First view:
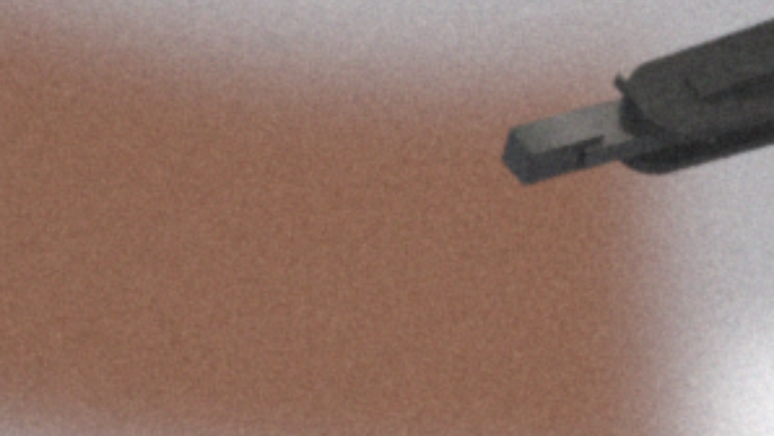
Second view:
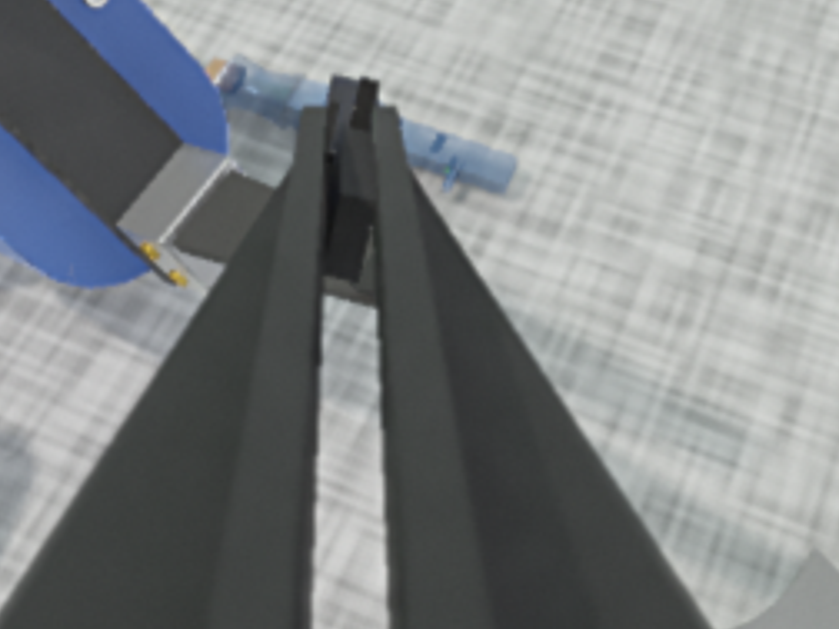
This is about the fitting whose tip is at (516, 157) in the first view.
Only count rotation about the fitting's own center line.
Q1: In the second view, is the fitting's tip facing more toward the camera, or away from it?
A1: away

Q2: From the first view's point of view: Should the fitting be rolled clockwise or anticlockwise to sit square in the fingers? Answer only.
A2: clockwise
